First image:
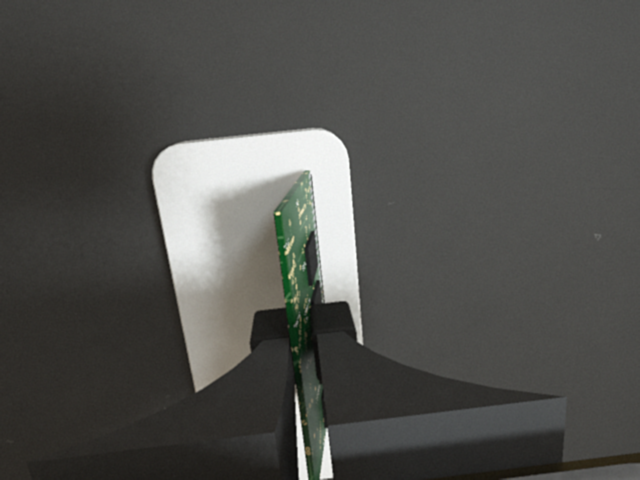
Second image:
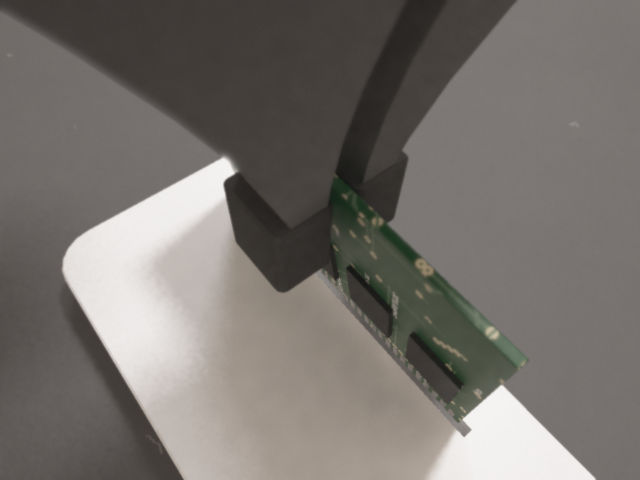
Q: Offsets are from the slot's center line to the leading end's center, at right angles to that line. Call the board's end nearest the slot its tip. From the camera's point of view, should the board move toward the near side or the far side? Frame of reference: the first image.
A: Toward the far side.

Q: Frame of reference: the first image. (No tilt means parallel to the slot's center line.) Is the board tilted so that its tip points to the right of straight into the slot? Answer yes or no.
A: yes

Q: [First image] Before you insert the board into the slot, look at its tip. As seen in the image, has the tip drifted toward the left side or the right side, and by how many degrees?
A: The right side, 10 degrees

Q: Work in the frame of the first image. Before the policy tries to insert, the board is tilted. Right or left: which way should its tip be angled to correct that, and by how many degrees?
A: Left, 10 degrees
